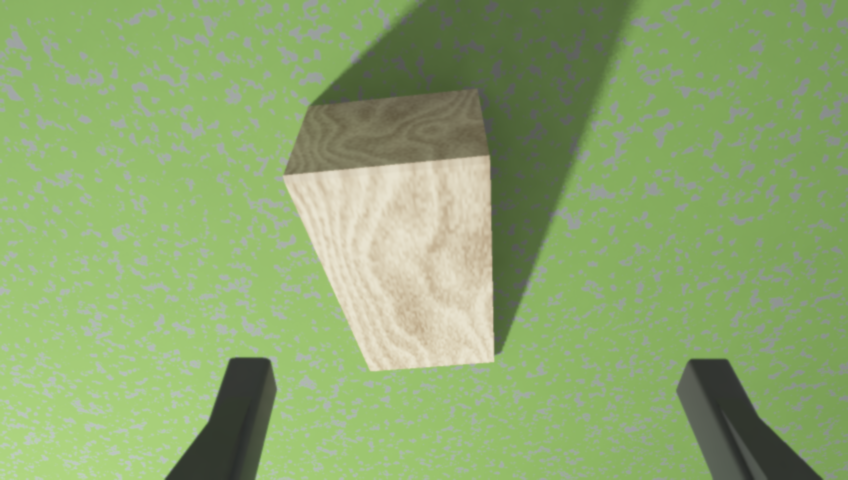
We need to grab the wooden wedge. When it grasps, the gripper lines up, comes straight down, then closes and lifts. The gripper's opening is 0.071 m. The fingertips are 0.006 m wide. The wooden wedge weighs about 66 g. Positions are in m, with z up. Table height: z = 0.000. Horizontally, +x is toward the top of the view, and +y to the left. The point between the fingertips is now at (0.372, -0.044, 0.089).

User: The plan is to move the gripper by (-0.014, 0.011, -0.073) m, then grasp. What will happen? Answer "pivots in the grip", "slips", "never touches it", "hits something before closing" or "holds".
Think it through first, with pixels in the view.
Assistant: Open fingertips: (296, 208) and (543, 209)
Their height above the table: 0.015 m
Way in: clear.
The fingers overlap it by 0.016 m from their tips.
Width at the pads: 0.048 m
Once gripped, the pads press on it about 5° from head-on.
Weight: about 66 g
Center of mass: (408, 236), 0.012 m horizontally from the middle of where it's gripped
The pads can hold that.
Answer: holds

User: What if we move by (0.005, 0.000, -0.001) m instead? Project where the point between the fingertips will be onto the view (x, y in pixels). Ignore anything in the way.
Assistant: (478, 348)

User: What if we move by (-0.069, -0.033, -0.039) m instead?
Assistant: (566, 426)

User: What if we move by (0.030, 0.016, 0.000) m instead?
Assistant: (378, 238)

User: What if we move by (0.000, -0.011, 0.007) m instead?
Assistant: (545, 407)

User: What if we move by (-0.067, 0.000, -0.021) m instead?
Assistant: (458, 477)

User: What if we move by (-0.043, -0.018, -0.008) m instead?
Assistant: (546, 471)

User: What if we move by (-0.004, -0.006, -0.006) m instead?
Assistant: (504, 366)
